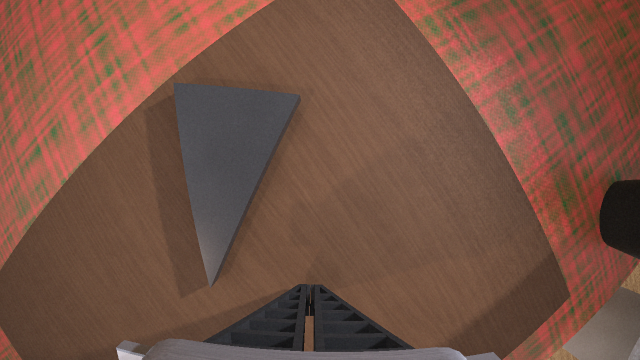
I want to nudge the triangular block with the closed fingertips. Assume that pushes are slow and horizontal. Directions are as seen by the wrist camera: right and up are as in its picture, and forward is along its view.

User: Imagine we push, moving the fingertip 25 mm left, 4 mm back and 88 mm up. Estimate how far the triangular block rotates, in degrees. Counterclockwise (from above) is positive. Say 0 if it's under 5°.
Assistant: 26

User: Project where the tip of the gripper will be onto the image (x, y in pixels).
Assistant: [257, 111]

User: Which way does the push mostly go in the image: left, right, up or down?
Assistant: up

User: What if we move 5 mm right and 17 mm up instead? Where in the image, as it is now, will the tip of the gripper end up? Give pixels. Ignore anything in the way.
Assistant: [319, 258]
